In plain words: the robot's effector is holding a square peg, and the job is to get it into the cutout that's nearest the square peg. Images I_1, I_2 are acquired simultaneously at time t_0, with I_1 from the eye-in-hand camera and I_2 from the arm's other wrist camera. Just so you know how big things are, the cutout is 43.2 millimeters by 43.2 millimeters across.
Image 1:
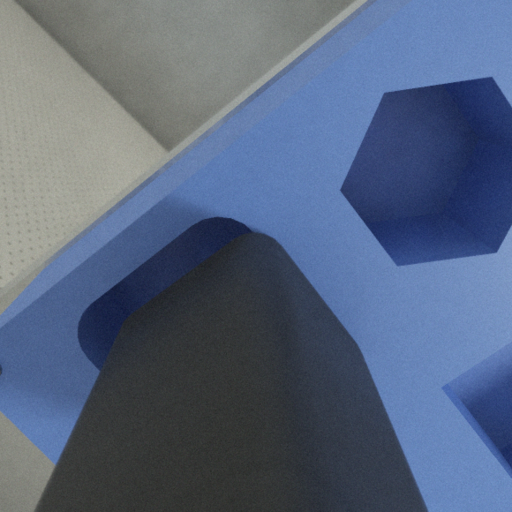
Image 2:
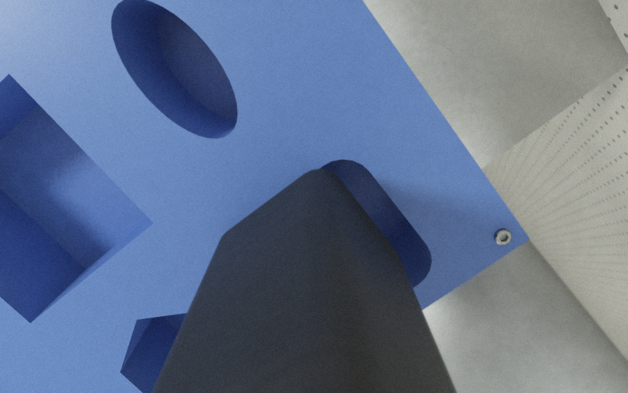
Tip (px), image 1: (241, 350)
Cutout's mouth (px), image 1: (209, 344)
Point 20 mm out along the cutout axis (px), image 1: (204, 395)
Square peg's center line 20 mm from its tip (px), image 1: (241, 401)
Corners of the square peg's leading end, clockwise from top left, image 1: (105, 332), (261, 218), (375, 367), (223, 466)
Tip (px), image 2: (310, 257)
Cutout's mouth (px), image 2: (333, 255)
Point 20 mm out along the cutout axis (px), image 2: (337, 293)
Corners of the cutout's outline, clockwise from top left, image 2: (221, 244), (349, 145), (444, 267), (320, 350)
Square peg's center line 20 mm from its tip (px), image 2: (310, 296)
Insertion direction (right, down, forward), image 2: [-0.01, -0.30, 0.95]
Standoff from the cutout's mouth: 1.7 mm
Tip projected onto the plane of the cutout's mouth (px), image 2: (310, 254)
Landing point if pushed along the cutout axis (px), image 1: (241, 346)
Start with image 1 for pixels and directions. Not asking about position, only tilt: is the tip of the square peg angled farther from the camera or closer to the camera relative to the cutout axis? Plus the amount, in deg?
1° farther
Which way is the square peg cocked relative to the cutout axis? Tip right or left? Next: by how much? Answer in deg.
1° right
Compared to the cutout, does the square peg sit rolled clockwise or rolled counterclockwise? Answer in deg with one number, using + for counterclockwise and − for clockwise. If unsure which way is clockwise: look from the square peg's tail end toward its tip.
-1
